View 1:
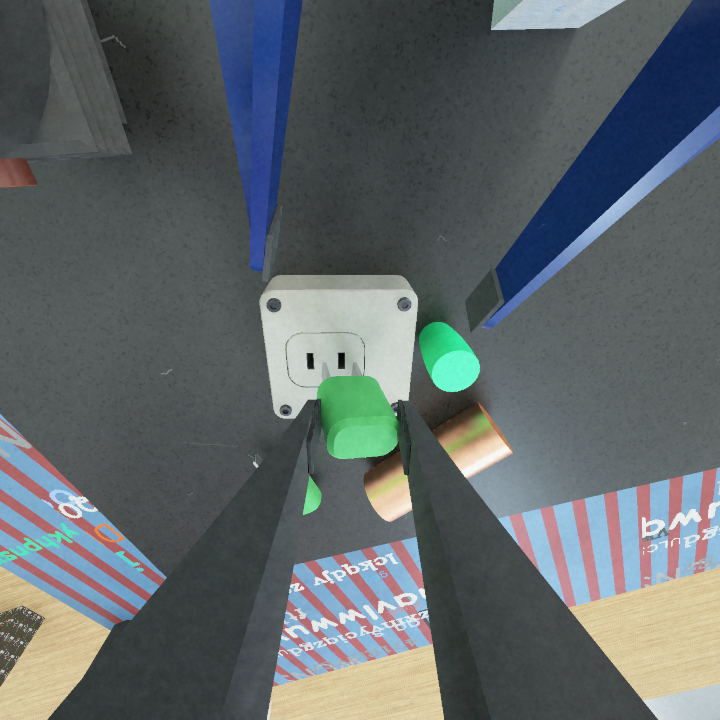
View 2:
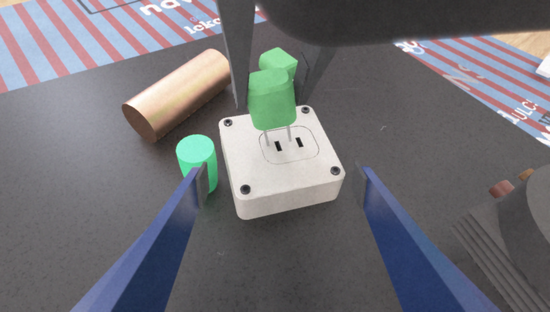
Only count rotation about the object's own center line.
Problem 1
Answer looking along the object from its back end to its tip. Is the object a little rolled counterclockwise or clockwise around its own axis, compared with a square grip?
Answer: Clockwise
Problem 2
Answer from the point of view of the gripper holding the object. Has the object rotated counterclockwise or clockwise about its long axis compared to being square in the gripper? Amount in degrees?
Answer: 6.8° clockwise
